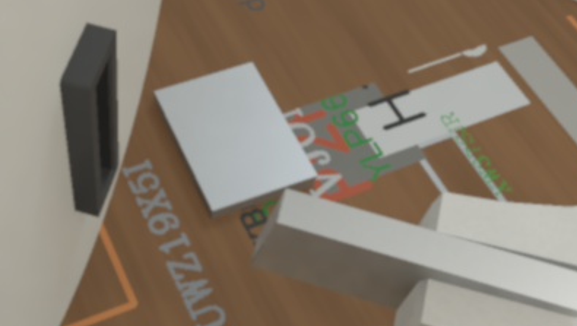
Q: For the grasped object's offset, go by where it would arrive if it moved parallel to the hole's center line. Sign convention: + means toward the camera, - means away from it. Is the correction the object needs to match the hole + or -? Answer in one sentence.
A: The correction is -.
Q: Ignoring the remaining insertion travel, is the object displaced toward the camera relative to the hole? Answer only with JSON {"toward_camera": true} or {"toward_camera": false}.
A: {"toward_camera": true}
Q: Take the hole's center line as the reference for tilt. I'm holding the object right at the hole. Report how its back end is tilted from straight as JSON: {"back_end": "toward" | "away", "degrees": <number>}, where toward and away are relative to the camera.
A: {"back_end": "away", "degrees": 2}
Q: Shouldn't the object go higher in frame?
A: Yes
